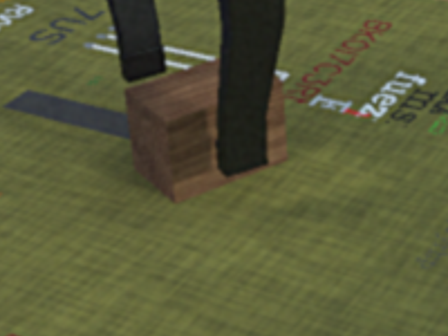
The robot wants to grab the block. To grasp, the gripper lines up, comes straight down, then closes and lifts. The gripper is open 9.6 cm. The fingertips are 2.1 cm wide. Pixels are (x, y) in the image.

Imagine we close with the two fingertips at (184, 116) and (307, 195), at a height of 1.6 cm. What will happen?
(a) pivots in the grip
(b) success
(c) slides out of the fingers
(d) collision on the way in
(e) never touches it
b
